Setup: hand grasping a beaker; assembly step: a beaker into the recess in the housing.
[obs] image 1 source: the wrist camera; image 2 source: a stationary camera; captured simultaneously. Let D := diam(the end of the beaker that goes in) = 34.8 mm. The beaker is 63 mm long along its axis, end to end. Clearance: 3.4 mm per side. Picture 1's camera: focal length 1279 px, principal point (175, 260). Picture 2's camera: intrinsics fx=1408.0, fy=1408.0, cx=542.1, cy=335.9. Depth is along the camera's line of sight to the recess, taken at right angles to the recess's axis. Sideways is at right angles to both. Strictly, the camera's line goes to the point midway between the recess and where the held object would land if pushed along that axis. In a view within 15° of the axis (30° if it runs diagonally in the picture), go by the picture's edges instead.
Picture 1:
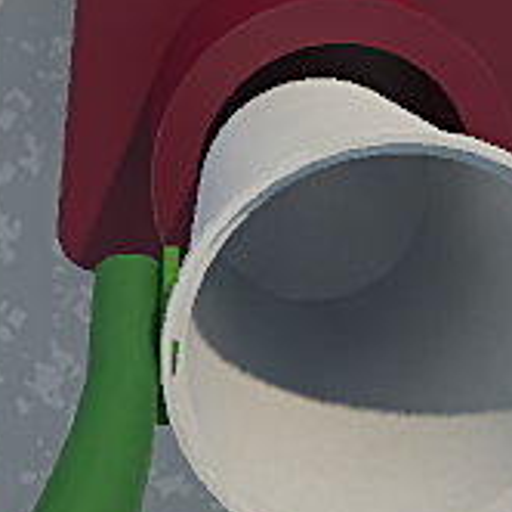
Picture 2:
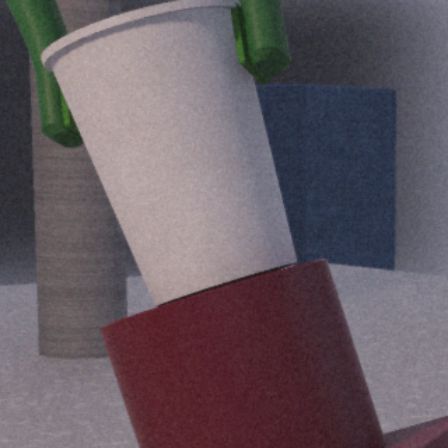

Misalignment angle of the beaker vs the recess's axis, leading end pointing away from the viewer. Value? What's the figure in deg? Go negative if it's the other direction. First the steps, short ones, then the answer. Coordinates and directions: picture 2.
Leading end at (227, 284)
50 mm back along its center line: (160, 83)
If it were straight, that would be at (161, 83)
The difference has a component of 0.1 px away from the viewer
At about 0.75 px/mm, that's 0.1 / 0.75 = 0.1 mm
Its tail end leans asin(0.1 / 50) = 0° that way
Final answer: 0
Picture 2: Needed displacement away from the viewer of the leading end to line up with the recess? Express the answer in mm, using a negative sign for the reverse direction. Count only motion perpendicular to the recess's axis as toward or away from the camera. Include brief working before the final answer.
Picture 2: leading end at (227, 284), recess at (214, 292)
Picture 1: leading end at (315, 194), recess at (334, 182)
Let g be the gap along the axis, d the offset away from picture 2's camera, and s the offset to the right in picture 2
s ≈ 3.4 mm
In picture 2 it looks 1.0 mm out along the axis: 1.0 g - 0.03 d = 1.0
In picture 1 it looks 0.2 mm out along the axis: 0.3 g + 0.94 d - 0.16 s = 0.2
Solving: g = 1.0 mm, d = 0.5 mm
Final answer: -0.5
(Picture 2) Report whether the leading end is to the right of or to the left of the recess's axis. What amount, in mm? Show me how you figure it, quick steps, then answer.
Leading end at (227, 284), recess at (214, 292)
Gap along the axis ≈ 1.0 mm
Pushed straight in, it lands at (228, 288)
Its miss has a component of 14.4 px to the right
Scale that way ≈ 4.27 px/mm
Offset = 14.4 / 4.27 = 3.4 mm
Final answer: Right, 3.4 mm
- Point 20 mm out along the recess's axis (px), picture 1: (355, 221)
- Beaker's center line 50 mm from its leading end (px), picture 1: (372, 316)
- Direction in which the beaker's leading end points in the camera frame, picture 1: [-0.03, -0.32, 0.95]
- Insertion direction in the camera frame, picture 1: [-0.02, -0.32, 0.95]
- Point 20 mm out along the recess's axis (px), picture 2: (188, 212)
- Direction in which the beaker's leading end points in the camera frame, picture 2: [0.30, 0.95, 0.07]
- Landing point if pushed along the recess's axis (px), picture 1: (314, 192)
